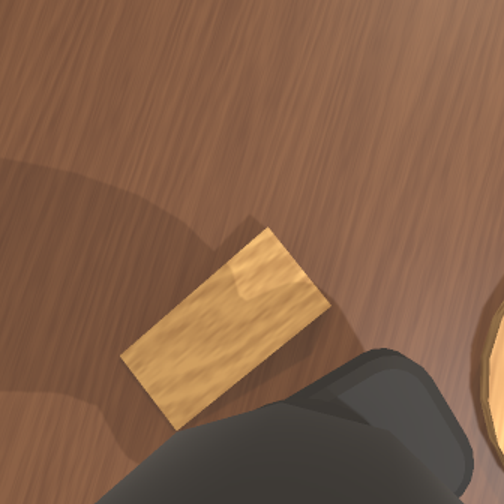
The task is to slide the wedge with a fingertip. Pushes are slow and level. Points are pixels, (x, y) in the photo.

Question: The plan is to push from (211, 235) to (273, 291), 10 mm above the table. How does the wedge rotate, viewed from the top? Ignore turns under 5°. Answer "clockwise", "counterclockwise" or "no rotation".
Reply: clockwise
